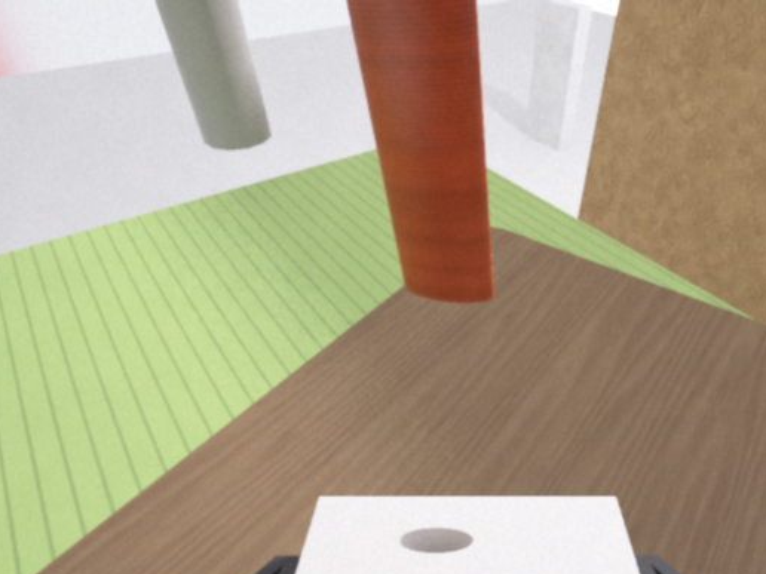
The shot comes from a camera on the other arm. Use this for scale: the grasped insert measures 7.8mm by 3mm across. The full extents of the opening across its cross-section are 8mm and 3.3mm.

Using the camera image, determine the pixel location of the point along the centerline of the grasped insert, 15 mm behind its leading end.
[422, 95]

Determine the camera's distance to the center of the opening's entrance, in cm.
5.9 cm

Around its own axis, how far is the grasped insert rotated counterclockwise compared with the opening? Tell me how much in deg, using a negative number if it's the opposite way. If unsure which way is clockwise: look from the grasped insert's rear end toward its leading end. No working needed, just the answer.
-19

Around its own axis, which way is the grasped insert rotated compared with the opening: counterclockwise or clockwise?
Clockwise

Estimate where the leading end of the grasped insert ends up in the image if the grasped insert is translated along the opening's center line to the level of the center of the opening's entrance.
[453, 516]

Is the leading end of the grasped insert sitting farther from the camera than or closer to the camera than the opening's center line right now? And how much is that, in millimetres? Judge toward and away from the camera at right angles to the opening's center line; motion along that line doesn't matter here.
Farther, 3 mm

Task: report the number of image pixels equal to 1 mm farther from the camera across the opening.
8.0

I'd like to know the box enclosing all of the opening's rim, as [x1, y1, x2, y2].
[399, 527, 472, 553]

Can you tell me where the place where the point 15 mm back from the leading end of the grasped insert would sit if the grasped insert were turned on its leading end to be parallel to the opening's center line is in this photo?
[443, 85]

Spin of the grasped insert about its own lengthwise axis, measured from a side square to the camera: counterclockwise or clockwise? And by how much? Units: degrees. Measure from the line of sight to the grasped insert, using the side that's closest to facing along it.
Clockwise, 25°

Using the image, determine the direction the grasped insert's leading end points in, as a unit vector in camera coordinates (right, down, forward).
[0.08, 0.73, 0.68]

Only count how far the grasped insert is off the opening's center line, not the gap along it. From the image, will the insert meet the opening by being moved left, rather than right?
Yes

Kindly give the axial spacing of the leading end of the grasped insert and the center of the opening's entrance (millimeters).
28 mm

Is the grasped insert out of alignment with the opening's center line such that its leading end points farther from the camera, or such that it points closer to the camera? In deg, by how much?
Farther, 10°

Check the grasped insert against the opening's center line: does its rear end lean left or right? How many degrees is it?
Left, 5°

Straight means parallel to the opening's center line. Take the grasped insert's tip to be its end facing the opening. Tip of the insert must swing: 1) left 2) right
1

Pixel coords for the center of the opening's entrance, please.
[436, 540]

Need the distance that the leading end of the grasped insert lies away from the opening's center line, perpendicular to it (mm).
3 mm
